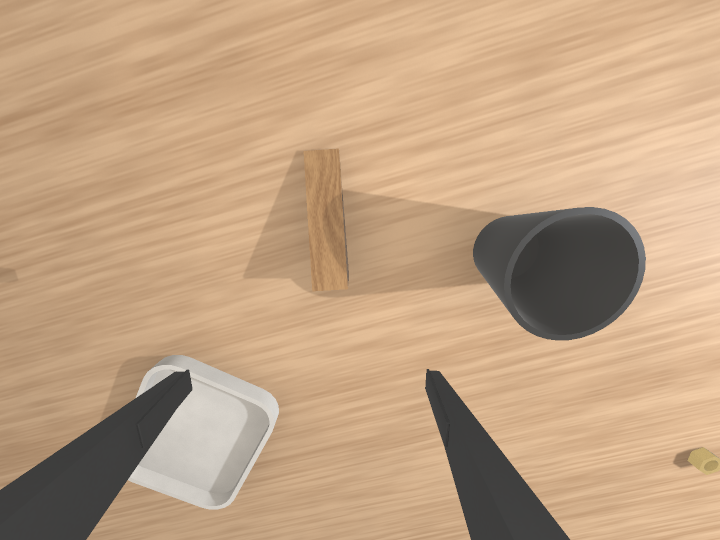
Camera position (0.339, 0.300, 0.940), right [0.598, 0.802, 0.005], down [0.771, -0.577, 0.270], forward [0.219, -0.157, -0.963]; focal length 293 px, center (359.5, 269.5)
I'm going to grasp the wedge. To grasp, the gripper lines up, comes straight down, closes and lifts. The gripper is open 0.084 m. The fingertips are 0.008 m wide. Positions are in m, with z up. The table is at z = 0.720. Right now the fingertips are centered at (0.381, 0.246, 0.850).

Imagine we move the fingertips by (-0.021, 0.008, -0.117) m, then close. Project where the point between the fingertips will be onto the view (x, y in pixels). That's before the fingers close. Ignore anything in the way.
(324, 252)

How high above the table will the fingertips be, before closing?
0.013 m

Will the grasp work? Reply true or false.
true
